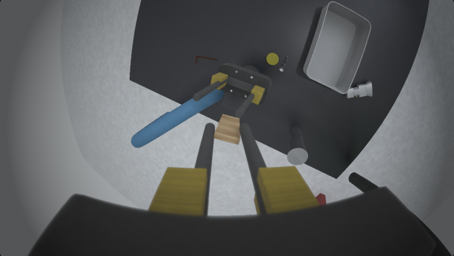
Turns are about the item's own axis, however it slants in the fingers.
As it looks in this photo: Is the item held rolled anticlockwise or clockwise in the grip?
clockwise
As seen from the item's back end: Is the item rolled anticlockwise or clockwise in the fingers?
clockwise
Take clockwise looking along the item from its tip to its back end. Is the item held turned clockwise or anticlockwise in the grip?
anticlockwise
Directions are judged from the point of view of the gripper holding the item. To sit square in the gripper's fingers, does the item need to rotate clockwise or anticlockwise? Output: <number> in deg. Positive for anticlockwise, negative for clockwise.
13
